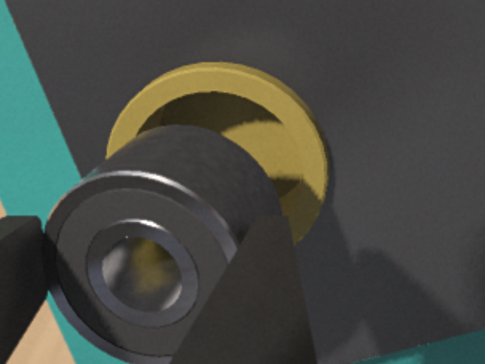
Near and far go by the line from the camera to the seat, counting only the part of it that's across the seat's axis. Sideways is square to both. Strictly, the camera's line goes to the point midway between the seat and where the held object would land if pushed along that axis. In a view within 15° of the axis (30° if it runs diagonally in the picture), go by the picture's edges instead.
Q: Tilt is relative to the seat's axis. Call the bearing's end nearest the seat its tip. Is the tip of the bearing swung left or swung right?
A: It's swung right.

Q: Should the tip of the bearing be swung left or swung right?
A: It should be swung left.

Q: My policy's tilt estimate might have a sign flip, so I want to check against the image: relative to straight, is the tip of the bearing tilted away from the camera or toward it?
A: The tip is tilted toward the camera.

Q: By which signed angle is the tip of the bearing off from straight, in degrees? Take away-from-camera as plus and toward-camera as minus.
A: -4.4°

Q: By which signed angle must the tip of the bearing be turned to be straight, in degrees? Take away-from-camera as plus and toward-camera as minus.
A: +4.4°
